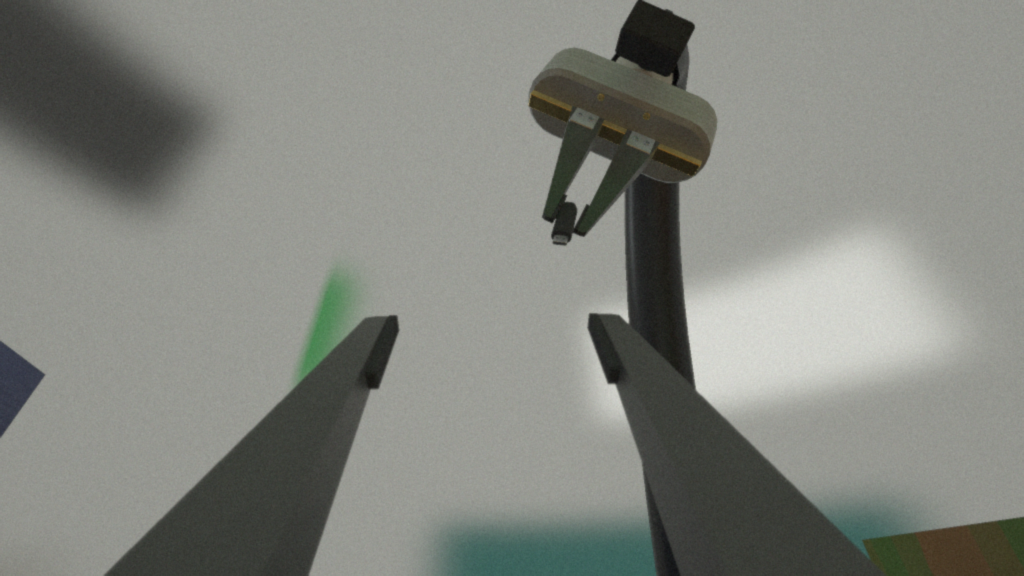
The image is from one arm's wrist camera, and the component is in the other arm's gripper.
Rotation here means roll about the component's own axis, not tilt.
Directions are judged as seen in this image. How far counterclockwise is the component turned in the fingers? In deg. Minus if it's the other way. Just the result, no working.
16
